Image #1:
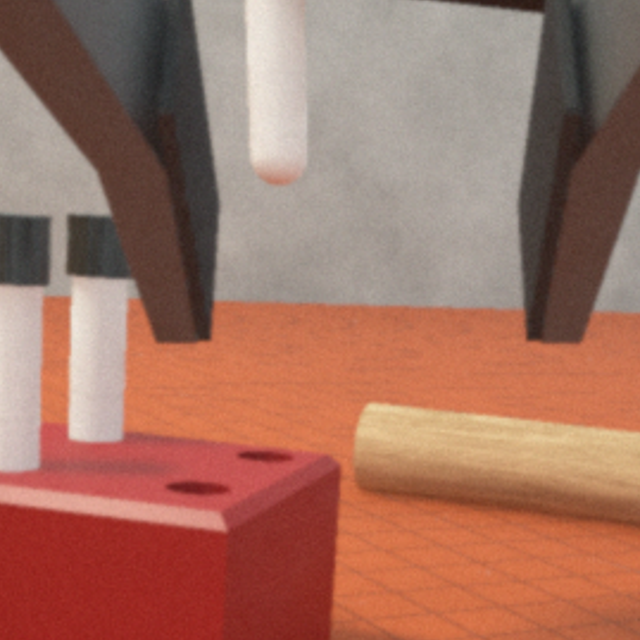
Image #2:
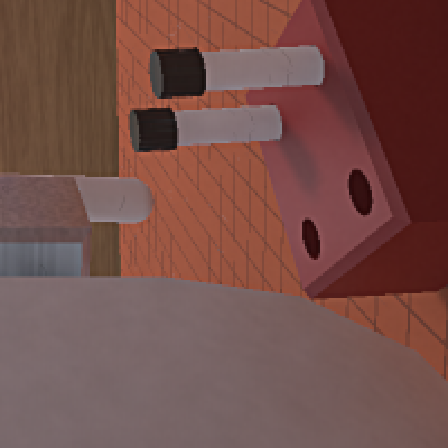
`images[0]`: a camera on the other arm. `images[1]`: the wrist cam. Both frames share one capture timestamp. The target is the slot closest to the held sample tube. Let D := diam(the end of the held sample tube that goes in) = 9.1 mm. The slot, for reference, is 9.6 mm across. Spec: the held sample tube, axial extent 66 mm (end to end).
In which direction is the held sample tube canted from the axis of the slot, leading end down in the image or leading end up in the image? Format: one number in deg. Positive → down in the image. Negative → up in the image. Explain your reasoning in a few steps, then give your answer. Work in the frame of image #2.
Leading end at (153, 200)
10 mm back along its center line: (105, 199)
If it were straight, that would be at (105, 203)
The difference has a component of 4.5 px up in the image
At about 4.98 px/mm, that's 4.5 / 4.98 = 0.9 mm
Its rear end leans asin(0.9 / 10) = 5° that way, so its leading end points down in the image
Final answer: 5
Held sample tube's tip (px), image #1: (279, 184)
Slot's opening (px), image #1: (265, 456)
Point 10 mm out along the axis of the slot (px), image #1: (268, 396)
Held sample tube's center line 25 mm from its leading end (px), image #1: (275, 21)
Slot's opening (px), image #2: (360, 192)
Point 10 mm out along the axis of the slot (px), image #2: (313, 194)
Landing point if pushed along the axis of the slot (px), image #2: (361, 188)
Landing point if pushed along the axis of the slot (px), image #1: (265, 455)
